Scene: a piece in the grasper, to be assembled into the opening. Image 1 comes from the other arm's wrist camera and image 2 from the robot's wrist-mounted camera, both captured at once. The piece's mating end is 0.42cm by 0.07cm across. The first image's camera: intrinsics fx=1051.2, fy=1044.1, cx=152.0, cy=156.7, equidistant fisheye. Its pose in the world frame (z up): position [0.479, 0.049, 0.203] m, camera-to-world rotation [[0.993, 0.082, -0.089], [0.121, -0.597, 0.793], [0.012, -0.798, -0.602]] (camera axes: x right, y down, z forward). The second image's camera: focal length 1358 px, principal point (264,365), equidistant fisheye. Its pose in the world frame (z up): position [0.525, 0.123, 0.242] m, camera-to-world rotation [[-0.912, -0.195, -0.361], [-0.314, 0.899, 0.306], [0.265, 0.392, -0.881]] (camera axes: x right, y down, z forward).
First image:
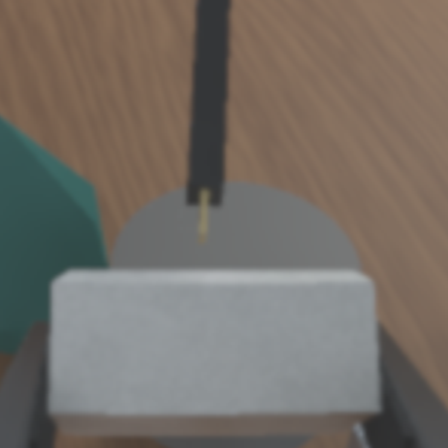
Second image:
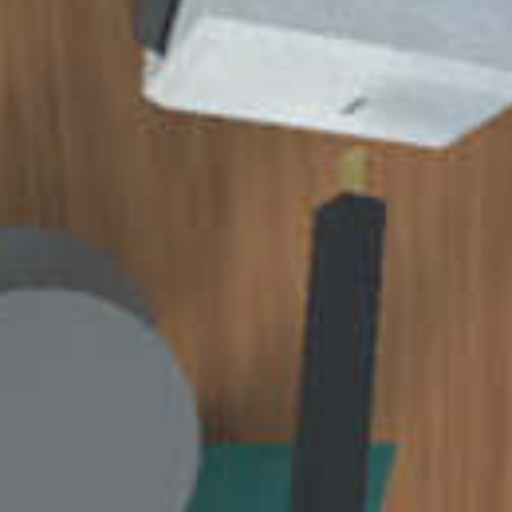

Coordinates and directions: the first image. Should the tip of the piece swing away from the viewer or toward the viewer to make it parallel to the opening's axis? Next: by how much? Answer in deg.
0 degrees
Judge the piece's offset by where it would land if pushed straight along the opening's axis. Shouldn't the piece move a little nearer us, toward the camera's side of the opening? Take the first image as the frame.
No
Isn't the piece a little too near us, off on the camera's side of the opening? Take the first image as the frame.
Yes
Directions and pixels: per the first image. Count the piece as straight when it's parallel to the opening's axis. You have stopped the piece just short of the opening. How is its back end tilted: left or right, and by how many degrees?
Right, 3°
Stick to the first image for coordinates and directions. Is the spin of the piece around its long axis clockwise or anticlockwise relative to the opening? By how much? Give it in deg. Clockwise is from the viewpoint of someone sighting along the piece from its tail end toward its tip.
Unclear from this view: somewhere between 34 degrees clockwise and 5 degrees anticlockwise. A closer look or another angle would help.
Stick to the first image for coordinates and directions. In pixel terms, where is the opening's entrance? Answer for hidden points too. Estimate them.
(191,292)
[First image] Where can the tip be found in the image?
(202,238)
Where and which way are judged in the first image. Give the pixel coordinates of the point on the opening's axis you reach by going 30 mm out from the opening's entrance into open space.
(189,63)
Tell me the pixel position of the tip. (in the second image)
(353,152)
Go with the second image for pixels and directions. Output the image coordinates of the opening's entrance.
(354,106)
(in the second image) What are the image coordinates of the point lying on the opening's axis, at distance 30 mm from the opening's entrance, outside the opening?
(349,406)
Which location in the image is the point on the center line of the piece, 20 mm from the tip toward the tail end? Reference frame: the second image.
(338,356)
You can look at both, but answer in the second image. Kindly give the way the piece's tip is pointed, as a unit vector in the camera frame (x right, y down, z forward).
[0.09, -0.98, 0.18]
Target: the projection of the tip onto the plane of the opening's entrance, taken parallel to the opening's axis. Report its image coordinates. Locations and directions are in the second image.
(354,96)
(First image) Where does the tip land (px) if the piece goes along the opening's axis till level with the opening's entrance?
(203,286)
